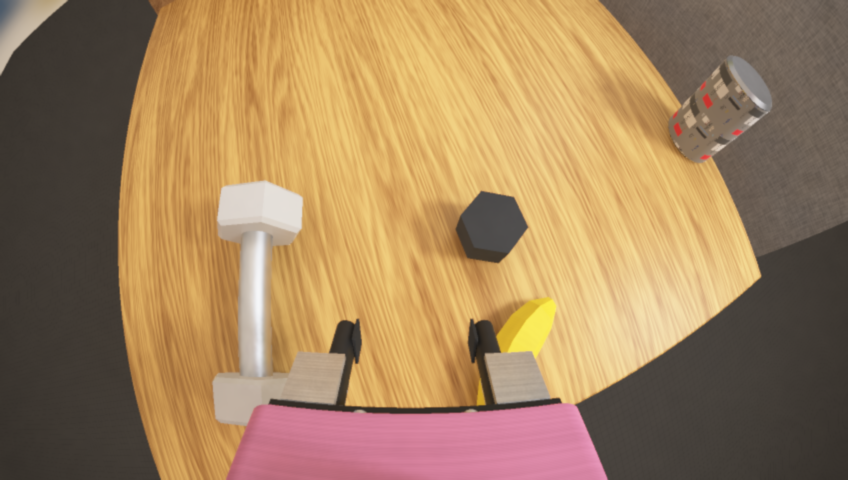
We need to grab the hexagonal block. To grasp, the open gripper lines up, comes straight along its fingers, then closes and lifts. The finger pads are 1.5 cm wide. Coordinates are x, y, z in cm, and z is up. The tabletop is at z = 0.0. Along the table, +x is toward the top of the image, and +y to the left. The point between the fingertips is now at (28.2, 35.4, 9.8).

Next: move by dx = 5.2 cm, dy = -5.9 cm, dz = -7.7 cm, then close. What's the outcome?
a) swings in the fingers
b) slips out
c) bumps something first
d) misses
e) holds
b

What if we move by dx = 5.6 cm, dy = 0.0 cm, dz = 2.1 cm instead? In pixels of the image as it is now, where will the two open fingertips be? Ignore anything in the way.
(359, 198) and (472, 198)

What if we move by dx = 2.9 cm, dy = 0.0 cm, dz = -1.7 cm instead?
(367, 275) and (462, 275)

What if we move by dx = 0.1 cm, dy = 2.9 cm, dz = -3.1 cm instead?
(318, 328) and (406, 330)

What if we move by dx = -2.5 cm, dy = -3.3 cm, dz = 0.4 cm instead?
(434, 386) and (541, 379)

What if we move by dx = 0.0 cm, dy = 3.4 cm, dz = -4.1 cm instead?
(315, 330) and (398, 332)

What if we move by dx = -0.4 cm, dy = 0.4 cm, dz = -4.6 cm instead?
(365, 338) and (449, 338)

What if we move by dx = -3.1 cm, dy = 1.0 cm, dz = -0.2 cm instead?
(338, 395) and (446, 396)

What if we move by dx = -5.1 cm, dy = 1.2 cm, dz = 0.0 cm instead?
(335, 436) and (442, 438)
